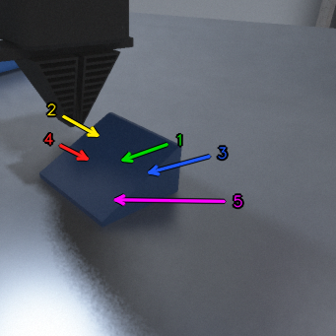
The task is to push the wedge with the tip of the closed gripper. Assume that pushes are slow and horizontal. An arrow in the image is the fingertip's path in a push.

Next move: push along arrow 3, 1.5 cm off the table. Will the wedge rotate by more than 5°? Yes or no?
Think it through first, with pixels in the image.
The push goes from (208, 156) to (149, 172).
In the image, it goes mostly left.
The center of mass is at (117, 165). Projected to the push's height, it's at (117, 156).
The push's line passes below the center of mass.
Pushing left, below the center of mass, turns it clockwise.
Answer: Yes
